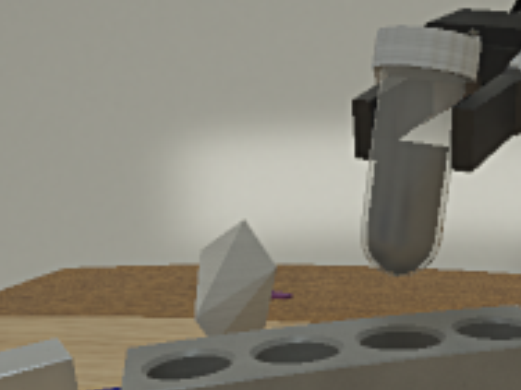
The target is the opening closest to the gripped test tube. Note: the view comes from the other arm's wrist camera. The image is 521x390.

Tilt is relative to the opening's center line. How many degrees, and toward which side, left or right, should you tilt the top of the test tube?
7.3 degrees, left
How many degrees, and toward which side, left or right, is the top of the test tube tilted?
7.3 degrees, right
